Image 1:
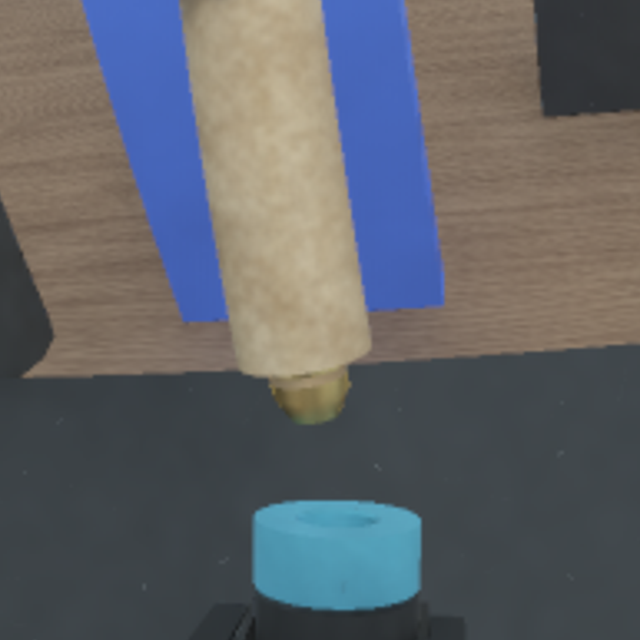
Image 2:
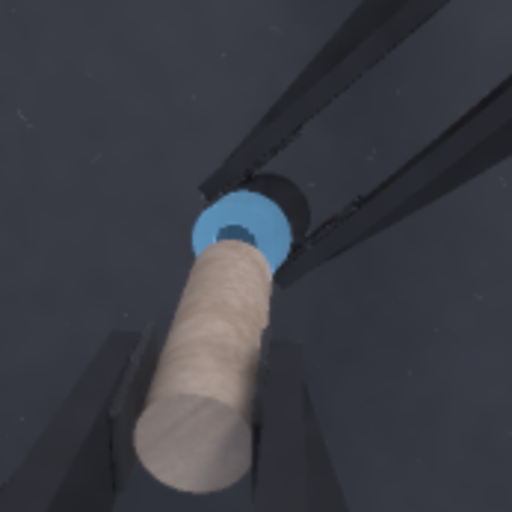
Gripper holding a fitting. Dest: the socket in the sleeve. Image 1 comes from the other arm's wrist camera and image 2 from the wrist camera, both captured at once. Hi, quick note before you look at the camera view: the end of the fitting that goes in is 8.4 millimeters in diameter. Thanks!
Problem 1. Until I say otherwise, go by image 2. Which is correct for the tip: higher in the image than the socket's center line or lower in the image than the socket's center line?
higher

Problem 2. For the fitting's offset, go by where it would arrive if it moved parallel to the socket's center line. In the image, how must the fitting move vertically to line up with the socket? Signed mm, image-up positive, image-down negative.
-0.9 mm

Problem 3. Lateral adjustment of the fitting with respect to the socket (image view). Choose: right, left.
Left

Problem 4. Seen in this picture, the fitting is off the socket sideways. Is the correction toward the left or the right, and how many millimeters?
Toward the left, 4.4 mm

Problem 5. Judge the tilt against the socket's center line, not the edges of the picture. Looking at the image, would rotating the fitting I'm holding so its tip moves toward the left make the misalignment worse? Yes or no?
Yes

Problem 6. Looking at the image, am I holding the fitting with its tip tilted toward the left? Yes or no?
Yes
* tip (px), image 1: [315, 415]
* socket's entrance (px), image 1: [337, 517]
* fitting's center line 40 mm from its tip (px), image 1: [255, 45]
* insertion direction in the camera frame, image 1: [-0.03, 1.00, -0.09]
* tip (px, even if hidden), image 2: [234, 264]
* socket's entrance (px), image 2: [235, 245]
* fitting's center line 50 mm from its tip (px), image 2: [206, 387]
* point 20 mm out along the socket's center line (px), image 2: [197, 280]
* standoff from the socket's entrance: 12.3 mm
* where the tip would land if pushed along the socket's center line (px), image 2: [255, 243]
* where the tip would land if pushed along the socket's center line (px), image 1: [313, 524]

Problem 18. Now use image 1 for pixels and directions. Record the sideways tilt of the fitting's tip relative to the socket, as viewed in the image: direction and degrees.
Right, 11°

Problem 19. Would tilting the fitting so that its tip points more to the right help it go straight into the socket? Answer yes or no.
no
